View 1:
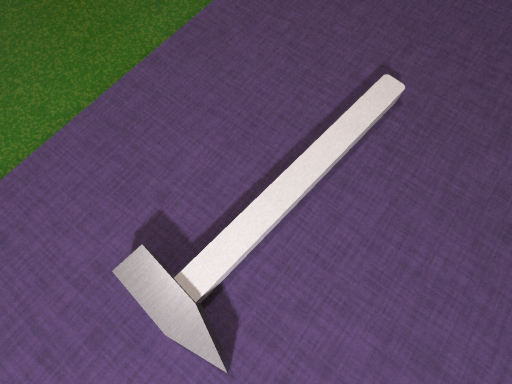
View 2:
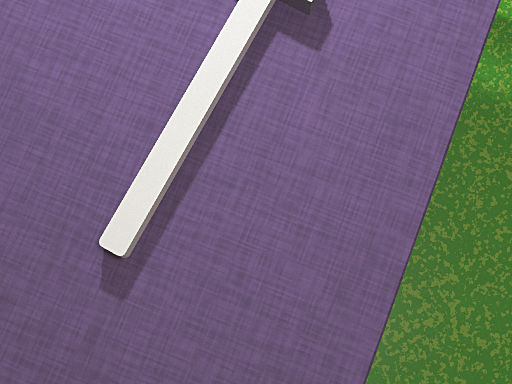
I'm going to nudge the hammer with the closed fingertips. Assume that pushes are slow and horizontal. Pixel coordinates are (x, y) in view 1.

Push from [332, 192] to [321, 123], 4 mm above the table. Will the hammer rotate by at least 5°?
Yes
